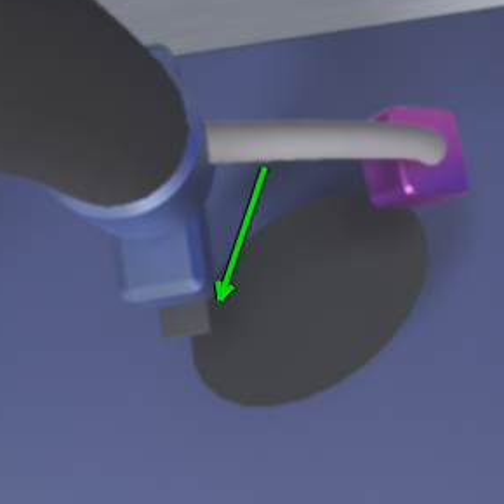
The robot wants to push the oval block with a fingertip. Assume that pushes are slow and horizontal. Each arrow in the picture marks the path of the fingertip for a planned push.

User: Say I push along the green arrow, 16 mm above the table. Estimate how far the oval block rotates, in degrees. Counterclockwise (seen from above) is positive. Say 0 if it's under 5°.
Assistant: 19
